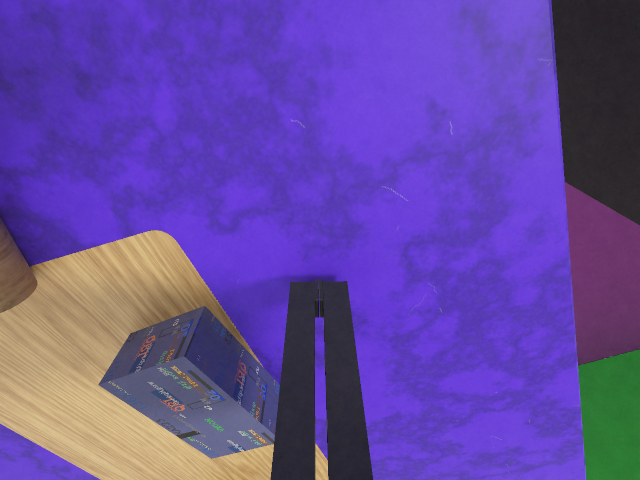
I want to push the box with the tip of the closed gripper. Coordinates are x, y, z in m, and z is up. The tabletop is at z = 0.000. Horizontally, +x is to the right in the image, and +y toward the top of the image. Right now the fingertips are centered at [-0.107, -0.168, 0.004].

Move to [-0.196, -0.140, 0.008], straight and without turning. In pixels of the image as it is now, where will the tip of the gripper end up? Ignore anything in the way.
[116, 248]

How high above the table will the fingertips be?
0.008 m

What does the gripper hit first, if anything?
Nothing
